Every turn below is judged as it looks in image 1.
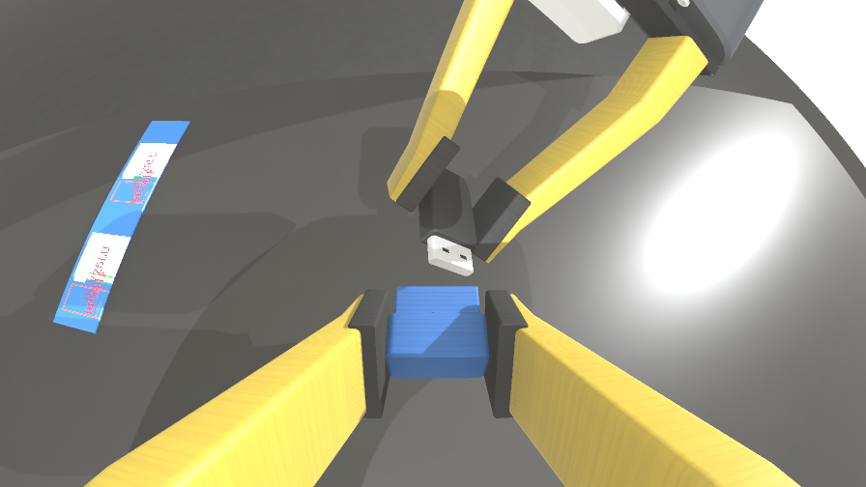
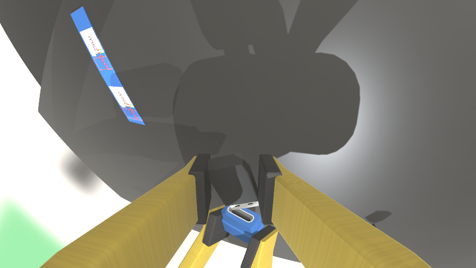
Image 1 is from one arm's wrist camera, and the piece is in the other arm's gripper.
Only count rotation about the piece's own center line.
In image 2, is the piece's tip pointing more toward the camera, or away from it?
Away
